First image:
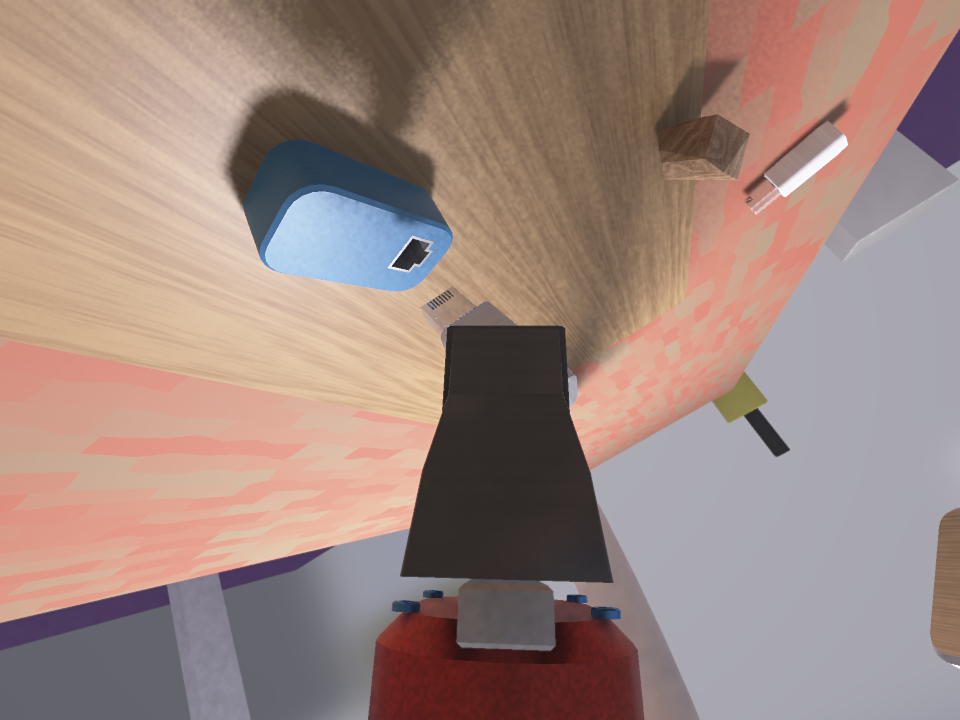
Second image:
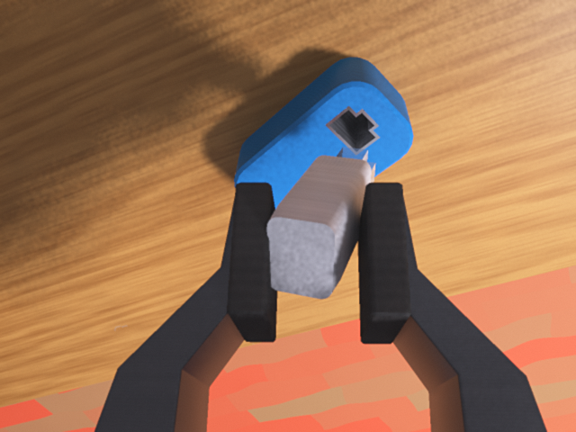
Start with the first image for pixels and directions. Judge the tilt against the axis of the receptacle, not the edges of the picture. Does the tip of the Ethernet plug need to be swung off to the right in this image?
Yes.
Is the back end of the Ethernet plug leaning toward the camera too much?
Yes
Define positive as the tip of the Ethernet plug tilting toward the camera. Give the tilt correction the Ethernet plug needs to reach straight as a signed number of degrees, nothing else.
14
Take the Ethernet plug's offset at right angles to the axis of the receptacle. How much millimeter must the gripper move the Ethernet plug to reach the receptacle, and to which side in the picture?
1 mm to the left
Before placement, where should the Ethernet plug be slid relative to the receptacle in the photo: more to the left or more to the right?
It should be slid more to the left.
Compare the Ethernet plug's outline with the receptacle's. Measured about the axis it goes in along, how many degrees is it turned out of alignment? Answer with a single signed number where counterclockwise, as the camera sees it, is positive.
-42 degrees
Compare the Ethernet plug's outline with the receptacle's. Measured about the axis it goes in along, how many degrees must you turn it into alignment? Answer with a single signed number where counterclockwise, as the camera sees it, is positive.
+42 degrees
